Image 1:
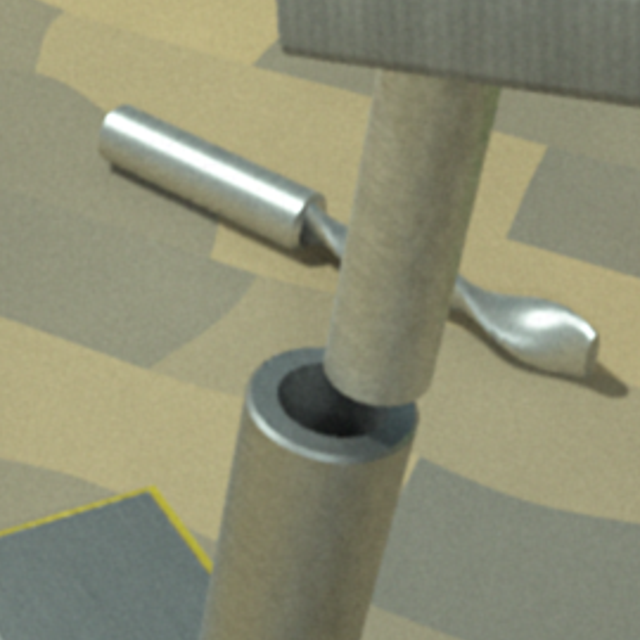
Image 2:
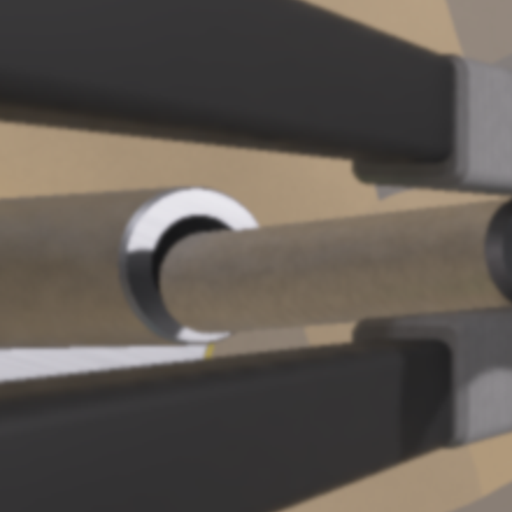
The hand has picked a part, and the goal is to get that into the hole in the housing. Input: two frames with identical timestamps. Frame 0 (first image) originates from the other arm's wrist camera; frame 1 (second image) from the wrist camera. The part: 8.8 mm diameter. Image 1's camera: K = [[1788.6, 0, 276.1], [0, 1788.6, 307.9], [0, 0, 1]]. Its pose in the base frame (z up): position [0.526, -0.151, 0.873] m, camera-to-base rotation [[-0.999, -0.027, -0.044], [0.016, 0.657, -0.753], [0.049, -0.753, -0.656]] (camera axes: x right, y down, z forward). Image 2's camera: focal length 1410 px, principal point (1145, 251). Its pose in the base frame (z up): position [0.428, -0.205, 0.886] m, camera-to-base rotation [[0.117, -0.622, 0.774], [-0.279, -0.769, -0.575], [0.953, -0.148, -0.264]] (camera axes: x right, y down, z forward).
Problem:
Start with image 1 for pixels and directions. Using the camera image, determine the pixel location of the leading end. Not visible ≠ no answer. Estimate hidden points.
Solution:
(376, 376)
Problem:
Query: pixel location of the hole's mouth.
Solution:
(333, 399)
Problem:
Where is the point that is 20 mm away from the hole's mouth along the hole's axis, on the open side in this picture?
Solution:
(379, 197)
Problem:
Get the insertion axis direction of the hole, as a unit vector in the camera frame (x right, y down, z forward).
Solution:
[-0.15, 0.79, 0.60]
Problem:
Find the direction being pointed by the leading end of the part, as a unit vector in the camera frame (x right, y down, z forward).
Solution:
[-0.12, 0.77, 0.63]
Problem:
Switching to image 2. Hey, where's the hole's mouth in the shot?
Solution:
(201, 265)
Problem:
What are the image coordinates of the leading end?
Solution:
(201, 284)
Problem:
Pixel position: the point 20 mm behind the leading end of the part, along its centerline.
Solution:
(382, 266)
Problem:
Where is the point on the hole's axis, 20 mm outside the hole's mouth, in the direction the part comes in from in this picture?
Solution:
(376, 257)
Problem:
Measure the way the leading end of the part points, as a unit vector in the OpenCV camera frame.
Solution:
[-0.95, 0.08, 0.30]
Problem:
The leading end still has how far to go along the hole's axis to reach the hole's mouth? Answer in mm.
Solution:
3.0 mm
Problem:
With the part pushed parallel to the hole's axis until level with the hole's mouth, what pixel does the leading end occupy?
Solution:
(175, 285)
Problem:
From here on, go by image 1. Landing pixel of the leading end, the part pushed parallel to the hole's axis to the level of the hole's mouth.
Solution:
(369, 405)
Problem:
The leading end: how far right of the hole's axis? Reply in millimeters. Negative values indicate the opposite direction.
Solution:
2.9
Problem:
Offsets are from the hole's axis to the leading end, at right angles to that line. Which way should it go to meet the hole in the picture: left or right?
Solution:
Left
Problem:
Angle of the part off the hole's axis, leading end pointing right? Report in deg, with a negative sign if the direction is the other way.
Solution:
1
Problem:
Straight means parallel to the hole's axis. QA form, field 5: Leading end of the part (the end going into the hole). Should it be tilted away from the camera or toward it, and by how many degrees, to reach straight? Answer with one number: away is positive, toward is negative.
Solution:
-2°
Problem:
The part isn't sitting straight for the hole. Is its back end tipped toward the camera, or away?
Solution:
Toward
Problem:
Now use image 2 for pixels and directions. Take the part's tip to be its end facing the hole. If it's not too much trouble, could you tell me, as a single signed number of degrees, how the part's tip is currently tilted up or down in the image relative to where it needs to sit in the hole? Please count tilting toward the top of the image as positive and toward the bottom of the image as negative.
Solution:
-3°
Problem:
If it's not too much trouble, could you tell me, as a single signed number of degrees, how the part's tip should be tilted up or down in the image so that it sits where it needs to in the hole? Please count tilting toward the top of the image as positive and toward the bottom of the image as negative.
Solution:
+3°
